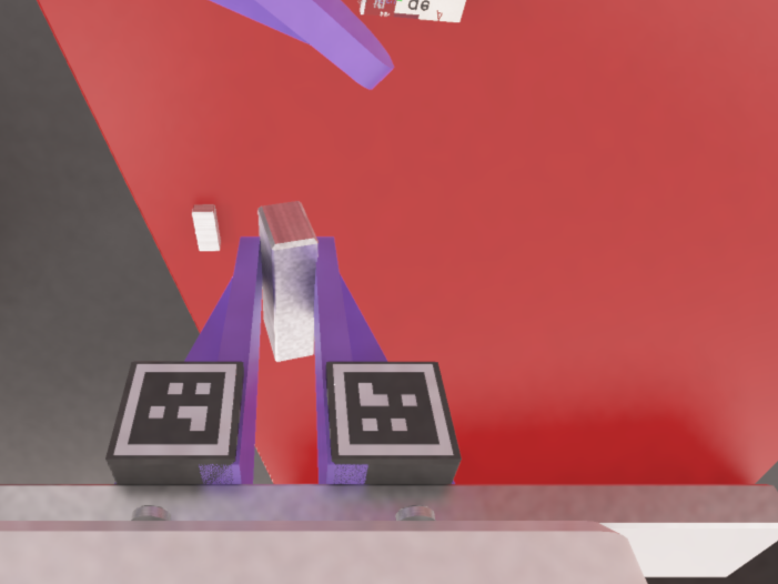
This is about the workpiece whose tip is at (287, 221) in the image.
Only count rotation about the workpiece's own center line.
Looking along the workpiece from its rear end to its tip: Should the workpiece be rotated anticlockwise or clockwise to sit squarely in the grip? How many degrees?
anticlockwise, 13.9°
